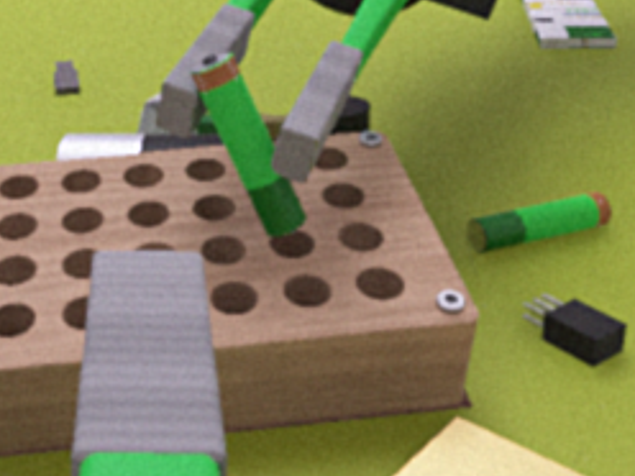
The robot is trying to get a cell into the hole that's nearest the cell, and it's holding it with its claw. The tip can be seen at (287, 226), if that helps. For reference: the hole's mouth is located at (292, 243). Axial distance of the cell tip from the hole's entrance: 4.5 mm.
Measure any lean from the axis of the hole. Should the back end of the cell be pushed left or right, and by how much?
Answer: Right, 25°

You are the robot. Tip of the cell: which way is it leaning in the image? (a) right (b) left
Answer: a

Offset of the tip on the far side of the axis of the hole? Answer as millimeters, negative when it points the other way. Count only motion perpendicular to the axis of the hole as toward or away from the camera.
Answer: 0.7

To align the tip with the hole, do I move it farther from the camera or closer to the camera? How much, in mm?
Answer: 0.7 mm closer

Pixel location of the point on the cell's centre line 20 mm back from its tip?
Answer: (253, 154)

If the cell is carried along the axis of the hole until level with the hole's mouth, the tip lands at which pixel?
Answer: (286, 241)

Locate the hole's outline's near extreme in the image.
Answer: (291, 258)

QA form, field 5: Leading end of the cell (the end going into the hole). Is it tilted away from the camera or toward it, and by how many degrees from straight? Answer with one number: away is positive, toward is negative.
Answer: -15°

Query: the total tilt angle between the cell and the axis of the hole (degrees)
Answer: 29
